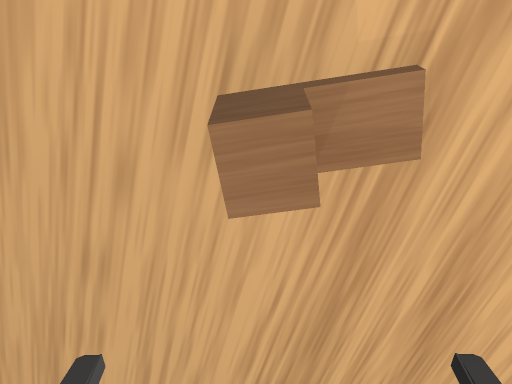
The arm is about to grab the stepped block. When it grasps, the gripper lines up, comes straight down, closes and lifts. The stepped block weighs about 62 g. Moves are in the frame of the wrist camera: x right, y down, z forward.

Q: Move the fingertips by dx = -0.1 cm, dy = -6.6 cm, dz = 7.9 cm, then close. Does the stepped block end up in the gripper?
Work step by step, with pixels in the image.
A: Open fingertips: [167, 146] and [363, 144]
Their height above the table: 1.7 cm
Way in: clear.
The fingers overlap it by 2.6 cm from their tips.
Width at the pads: 4.1 cm
Once gripped, the pads press on it about 10° from head-on.
Weight: about 62 g
Center of mass: [291, 140], 1.2 cm horizontally from the middle of where it's gripped
The pads can hold that.
Answer: Yes.
